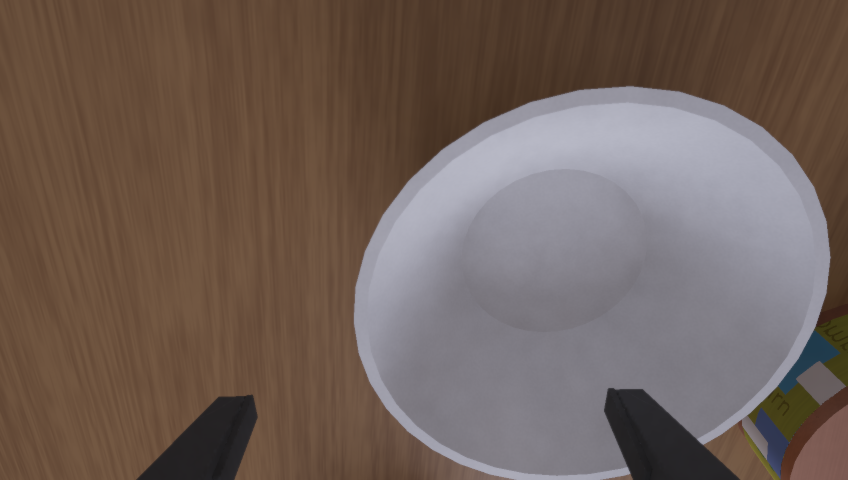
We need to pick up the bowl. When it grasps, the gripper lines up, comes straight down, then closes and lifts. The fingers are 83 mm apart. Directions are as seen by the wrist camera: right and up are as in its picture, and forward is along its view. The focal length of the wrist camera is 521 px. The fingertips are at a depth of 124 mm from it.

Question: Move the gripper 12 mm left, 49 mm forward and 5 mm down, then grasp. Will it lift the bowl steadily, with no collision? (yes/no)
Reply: no
